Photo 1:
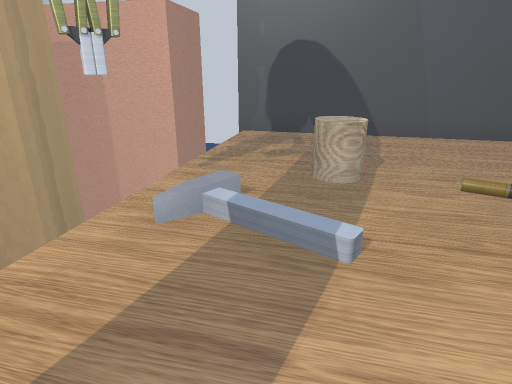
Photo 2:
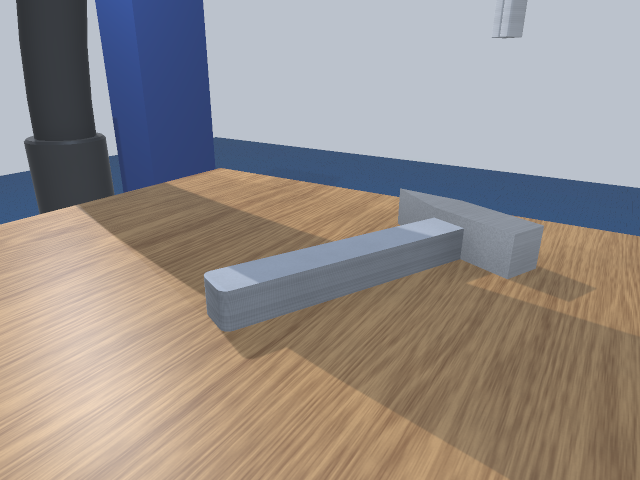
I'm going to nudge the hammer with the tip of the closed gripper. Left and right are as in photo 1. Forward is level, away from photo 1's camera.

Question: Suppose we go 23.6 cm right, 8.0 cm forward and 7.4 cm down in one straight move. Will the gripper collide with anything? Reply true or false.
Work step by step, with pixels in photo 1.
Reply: Path of the gripper's tip: [96, 74] to [325, 138]
Height above the table: 12.6 cm to 5.2 cm
After 23.5 cm, a finger hits the cylinder at [321, 120].
Answer: true
